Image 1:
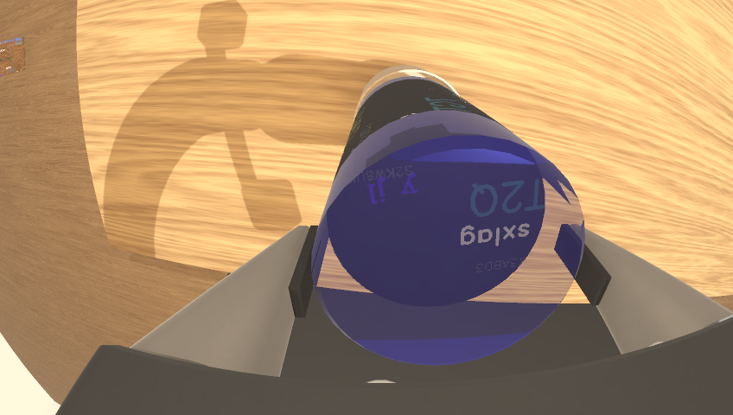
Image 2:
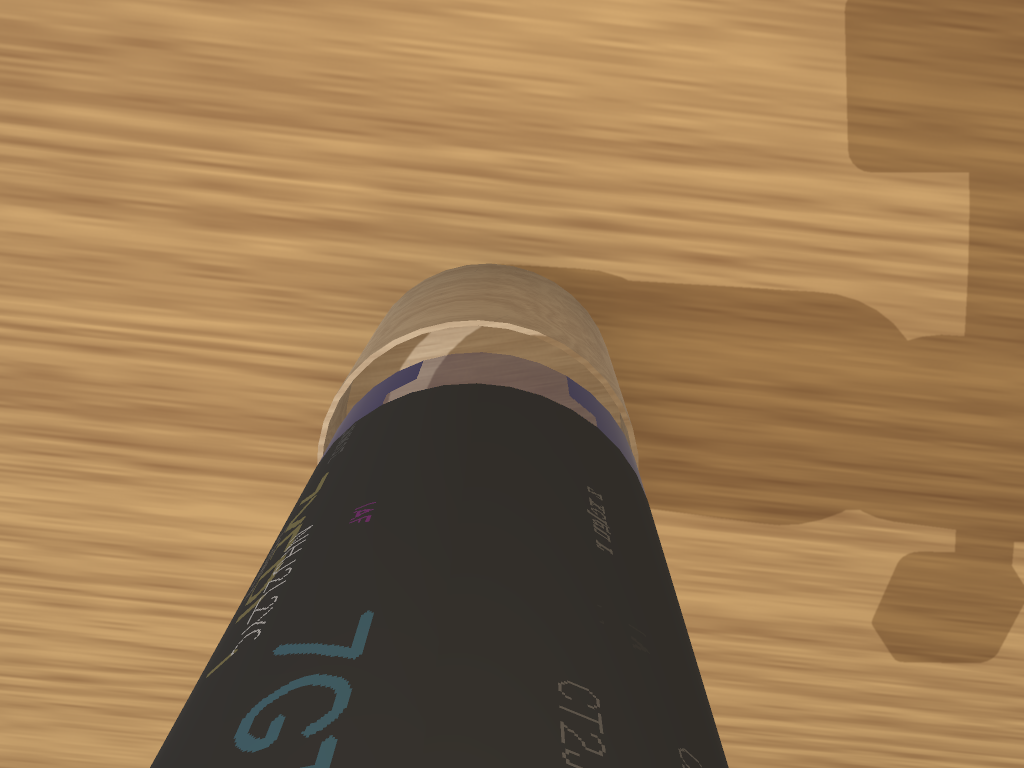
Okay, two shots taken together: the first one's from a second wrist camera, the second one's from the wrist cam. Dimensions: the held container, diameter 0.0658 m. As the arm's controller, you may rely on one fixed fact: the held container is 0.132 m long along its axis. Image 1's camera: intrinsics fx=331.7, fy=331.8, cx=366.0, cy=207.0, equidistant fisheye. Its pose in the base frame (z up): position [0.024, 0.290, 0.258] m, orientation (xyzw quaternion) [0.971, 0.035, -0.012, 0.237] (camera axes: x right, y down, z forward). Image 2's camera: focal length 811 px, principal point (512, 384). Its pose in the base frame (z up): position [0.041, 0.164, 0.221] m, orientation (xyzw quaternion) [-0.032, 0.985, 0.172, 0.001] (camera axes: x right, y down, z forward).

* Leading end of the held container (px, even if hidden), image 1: (410, 132)
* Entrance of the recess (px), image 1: (411, 127)
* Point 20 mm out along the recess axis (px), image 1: (414, 135)
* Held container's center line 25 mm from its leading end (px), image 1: (415, 144)
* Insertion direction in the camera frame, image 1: [0.04, -0.46, 0.89]
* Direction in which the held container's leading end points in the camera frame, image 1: [0.04, -0.46, 0.89]
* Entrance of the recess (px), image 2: (477, 475)
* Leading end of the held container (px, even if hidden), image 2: (481, 499)
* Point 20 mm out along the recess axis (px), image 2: (472, 520)
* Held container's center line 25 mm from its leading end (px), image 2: (474, 565)
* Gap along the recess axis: 0.012 m
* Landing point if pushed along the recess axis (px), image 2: (483, 475)
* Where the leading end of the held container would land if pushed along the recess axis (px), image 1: (409, 127)

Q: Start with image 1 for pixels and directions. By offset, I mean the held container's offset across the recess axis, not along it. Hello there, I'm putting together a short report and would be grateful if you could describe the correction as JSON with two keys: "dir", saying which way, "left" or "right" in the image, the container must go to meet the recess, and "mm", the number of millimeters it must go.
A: {"dir": "right", "mm": 1}

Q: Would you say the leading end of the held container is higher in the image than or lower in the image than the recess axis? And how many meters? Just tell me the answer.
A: 0.000 m

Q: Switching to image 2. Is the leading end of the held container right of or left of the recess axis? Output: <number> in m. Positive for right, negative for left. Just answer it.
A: +0.001
